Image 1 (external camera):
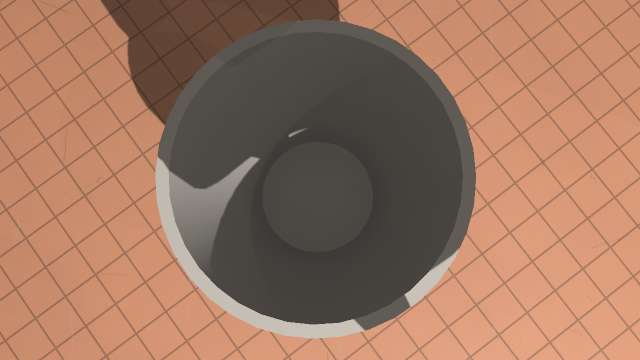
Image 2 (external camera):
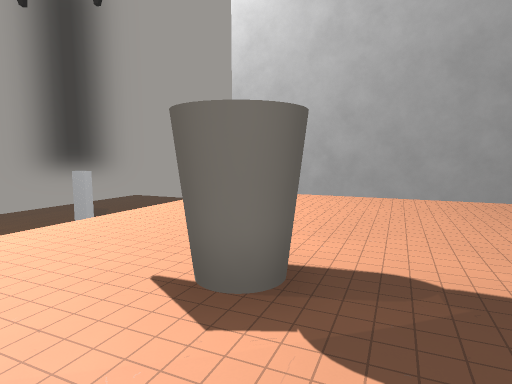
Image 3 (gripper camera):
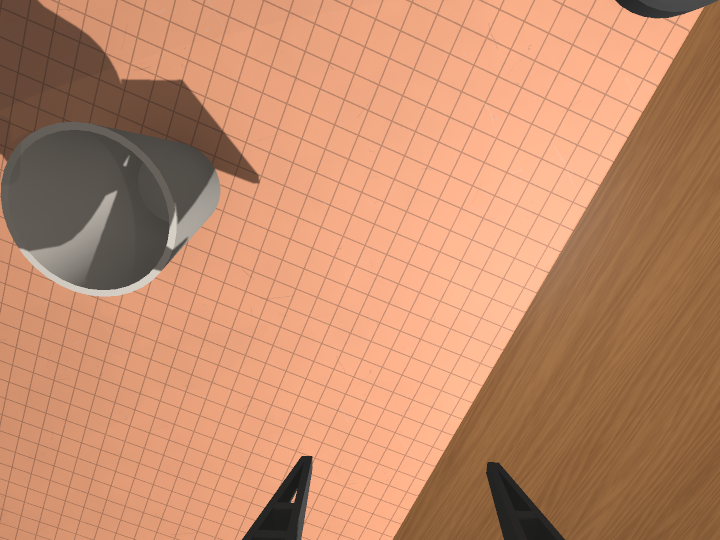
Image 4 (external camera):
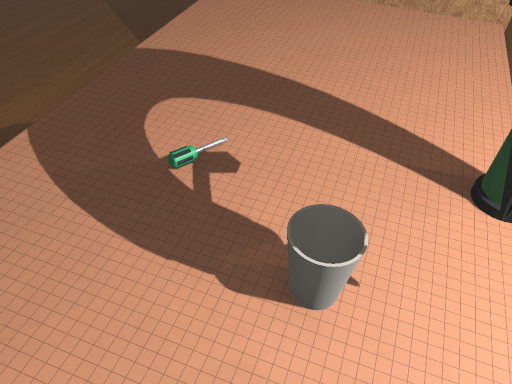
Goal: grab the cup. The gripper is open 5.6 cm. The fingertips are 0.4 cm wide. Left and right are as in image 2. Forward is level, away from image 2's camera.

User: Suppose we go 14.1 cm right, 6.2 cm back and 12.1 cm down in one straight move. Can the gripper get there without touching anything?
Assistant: No.
